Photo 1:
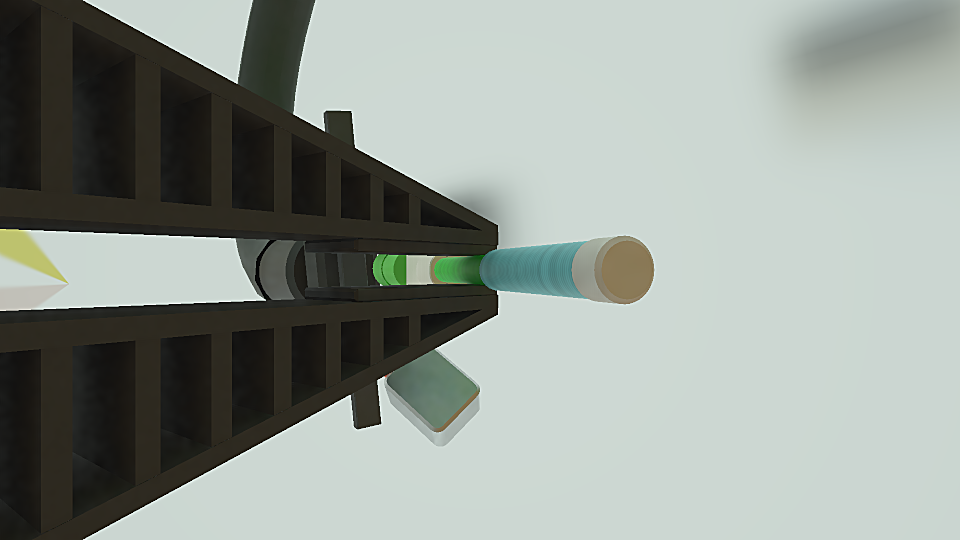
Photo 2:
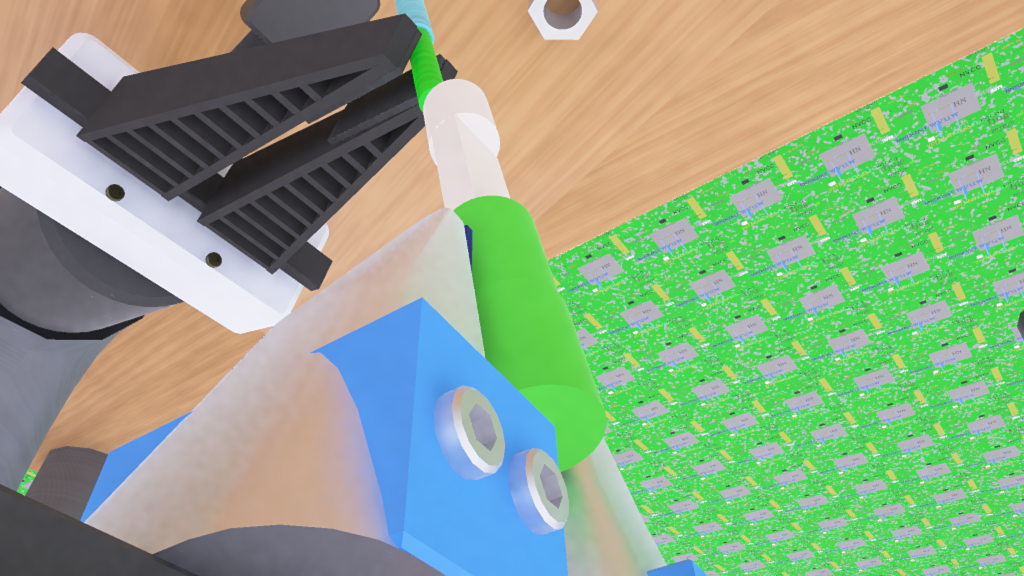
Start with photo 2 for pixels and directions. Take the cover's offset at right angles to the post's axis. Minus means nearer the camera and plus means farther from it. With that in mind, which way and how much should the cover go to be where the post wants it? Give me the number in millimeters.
+2.0 mm
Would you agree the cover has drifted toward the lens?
Yes
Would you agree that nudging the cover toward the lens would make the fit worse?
Yes
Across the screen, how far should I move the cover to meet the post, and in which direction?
3.7 mm to the left
